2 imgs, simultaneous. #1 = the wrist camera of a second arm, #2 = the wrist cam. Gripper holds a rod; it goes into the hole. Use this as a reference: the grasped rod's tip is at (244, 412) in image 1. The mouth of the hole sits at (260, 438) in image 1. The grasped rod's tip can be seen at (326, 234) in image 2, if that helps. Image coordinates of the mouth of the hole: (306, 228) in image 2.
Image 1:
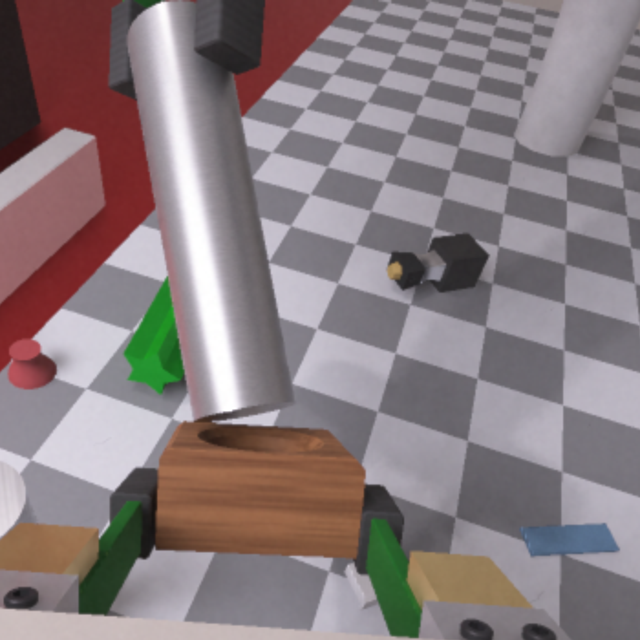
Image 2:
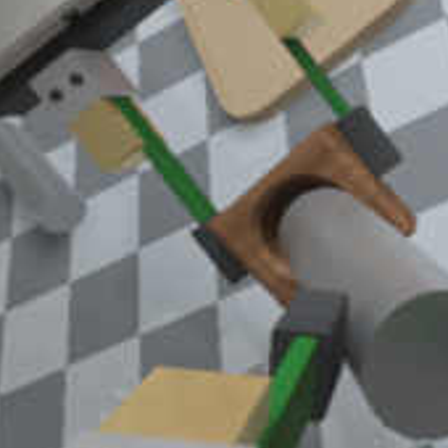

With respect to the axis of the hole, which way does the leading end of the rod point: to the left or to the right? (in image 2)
left
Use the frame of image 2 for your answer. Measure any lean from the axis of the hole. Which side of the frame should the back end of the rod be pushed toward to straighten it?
Left
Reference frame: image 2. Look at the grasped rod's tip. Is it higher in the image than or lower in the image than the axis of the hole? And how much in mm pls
0.9 mm lower
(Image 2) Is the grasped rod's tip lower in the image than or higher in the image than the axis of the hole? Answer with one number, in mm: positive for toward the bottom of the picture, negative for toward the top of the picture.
0.9
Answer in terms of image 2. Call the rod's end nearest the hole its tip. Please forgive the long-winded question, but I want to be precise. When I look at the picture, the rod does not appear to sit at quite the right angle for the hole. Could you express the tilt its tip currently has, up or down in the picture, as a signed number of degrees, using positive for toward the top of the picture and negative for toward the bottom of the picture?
+2°
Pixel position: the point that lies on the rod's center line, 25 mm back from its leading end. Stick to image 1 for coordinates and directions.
(227, 321)
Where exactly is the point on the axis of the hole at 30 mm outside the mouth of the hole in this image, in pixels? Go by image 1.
(269, 320)
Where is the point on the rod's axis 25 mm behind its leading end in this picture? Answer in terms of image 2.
(344, 255)
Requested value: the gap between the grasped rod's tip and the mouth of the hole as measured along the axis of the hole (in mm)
5.7
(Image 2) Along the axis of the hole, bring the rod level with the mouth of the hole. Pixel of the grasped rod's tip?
(329, 231)
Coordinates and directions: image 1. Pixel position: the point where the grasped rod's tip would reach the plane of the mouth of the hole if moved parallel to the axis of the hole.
(243, 433)
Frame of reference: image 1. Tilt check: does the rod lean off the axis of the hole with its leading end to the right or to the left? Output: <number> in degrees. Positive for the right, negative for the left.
14
